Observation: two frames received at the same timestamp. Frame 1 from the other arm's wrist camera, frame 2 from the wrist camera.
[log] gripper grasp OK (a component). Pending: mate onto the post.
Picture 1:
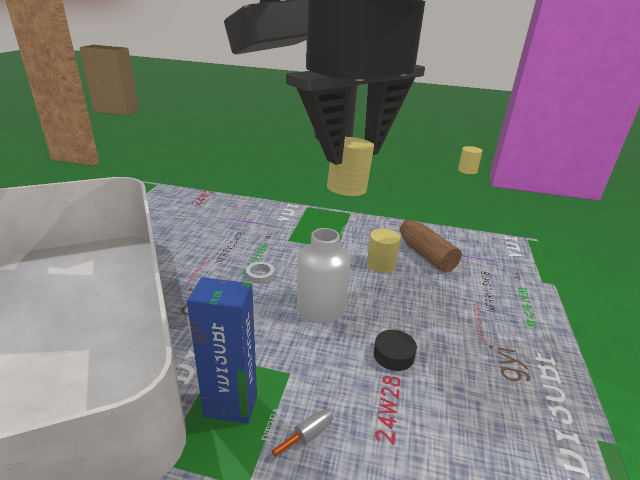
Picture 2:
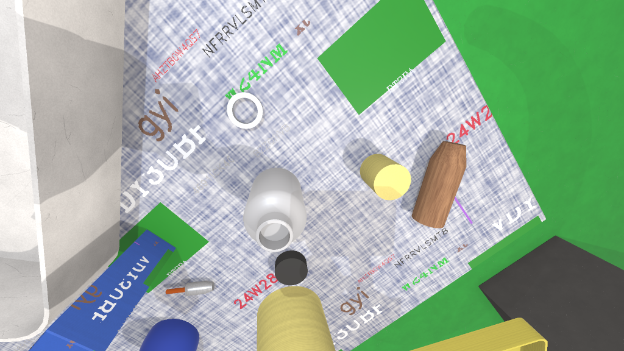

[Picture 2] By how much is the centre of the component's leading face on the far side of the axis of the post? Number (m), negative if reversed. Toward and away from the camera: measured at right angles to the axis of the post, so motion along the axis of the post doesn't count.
0.0105

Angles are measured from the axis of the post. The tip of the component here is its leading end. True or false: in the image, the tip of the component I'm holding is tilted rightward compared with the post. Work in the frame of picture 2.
False

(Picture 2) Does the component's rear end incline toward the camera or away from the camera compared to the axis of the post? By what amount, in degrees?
Toward, 1°

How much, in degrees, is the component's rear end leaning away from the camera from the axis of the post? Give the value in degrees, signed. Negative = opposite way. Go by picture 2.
-1
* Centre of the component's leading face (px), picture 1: (346, 188)
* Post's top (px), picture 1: (325, 234)
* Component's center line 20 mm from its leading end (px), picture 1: (350, 159)
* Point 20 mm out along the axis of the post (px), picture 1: (327, 210)
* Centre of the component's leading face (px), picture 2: (290, 311)
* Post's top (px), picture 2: (274, 236)
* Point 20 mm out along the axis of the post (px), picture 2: (273, 260)
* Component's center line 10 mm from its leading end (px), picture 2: (293, 334)
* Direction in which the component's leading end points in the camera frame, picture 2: [-0.17, -0.31, 0.93]
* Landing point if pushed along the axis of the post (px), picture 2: (287, 252)
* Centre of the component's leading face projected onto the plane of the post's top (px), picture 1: (342, 238)

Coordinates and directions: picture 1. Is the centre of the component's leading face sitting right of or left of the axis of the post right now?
Right
